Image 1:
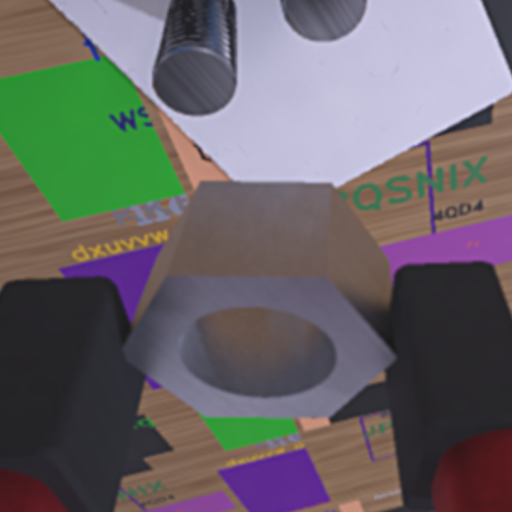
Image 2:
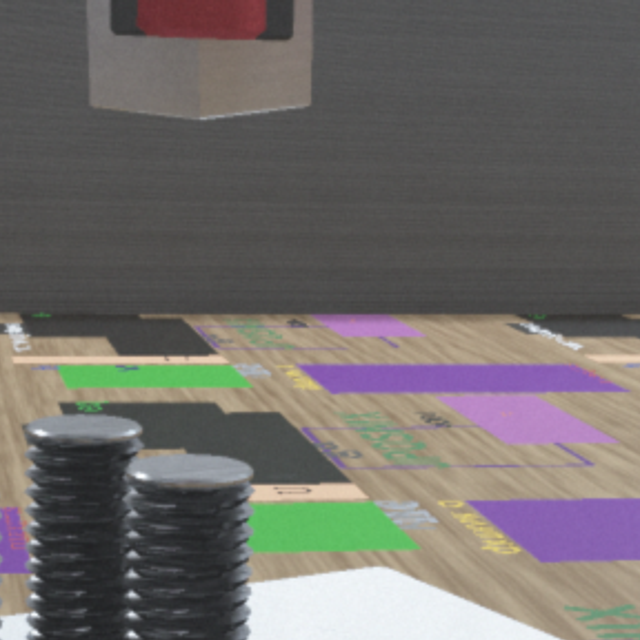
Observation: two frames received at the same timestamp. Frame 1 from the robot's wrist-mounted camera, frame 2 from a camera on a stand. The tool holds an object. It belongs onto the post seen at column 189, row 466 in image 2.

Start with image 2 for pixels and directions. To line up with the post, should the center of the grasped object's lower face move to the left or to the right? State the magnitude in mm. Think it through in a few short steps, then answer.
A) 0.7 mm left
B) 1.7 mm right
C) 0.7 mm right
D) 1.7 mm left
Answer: Leading end at (201, 94), post at (189, 466)
Gap along the axis ≈ 43.1 mm
Pushed straight on, it lands at (195, 446)
Its miss has a component of 5.4 px to the right
Scale that way ≈ 8.14 px/mm
Offset = 5.4 / 8.14 = 0.7 mm
=> A

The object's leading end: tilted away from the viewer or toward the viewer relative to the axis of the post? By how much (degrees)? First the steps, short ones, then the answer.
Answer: If it were straight, the object would be seen about 89° from end-on
It's seen about 79° from end-on
Its tail end leans 89 - 79 = 10° toward the viewer, so its leading end points away from the viewer
=> 10° away

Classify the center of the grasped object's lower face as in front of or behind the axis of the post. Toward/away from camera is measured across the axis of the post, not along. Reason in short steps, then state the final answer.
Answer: Image 2: leading end at (201, 94), post at (189, 466)
Image 1: leading end at (273, 256), post at (195, 84)
Let g be the gap along the axis, d the offset away from image 2's camera, and s the offset to the right in image 2
s ≈ 0.7 mm
In image 2 it looks 44.7 mm out along the axis: 0.98 g + 0.21 d = 44.7
In image 1 it looks 12.0 mm across the axis (right is positive): 0.97 d + 0.26 s = 12.0
Solving: g = 43.0 mm, d = 12.2 mm
=> behind

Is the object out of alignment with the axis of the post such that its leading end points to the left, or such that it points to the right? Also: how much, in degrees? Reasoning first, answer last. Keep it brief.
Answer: Leading end at (201, 94)
10 mm back along its center line: (200, 7)
If it were straight, that would be at (203, 6)
The difference has a component of 2.5 px to the left
At about 8.49 px/mm, that's 2.5 / 8.49 = 0.3 mm
Its tail end leans asin(0.3 / 10) = 2° that way, so its leading end points to the right
=> 2° right
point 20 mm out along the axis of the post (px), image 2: (192, 299)
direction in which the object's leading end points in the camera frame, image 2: [0.00, 0.90, 0.44]
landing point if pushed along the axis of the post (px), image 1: (260, 81)

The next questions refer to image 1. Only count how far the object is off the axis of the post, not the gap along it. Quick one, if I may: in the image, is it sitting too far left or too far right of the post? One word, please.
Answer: right

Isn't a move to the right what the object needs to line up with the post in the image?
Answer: No
